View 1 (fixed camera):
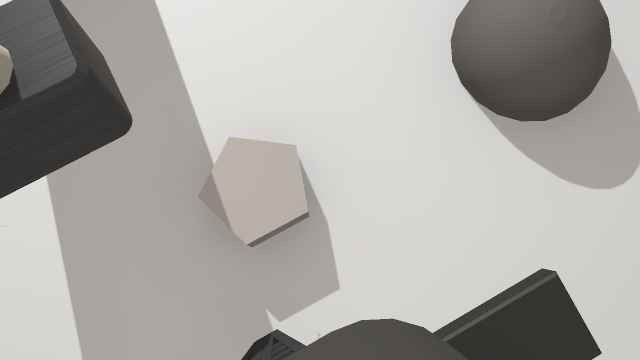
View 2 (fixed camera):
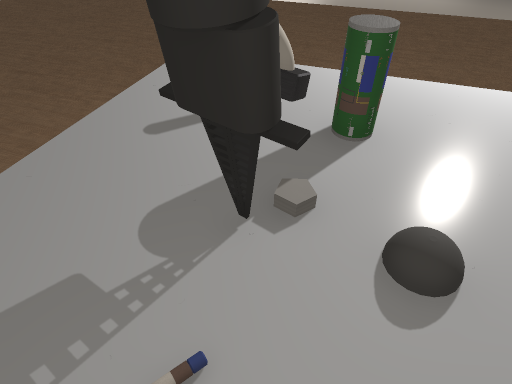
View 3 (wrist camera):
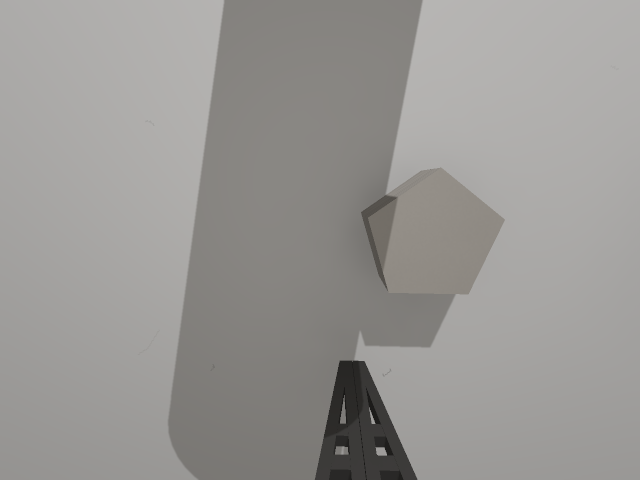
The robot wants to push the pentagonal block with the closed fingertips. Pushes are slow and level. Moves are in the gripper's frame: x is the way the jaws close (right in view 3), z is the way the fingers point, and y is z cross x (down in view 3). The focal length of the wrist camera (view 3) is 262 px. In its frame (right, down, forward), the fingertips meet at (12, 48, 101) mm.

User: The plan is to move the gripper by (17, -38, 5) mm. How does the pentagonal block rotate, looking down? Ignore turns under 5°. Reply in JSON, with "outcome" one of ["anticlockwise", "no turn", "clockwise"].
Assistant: {"outcome": "no turn"}

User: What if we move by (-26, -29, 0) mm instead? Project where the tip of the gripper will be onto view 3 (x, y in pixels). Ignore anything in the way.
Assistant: (279, 299)

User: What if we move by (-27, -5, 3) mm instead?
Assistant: (282, 346)
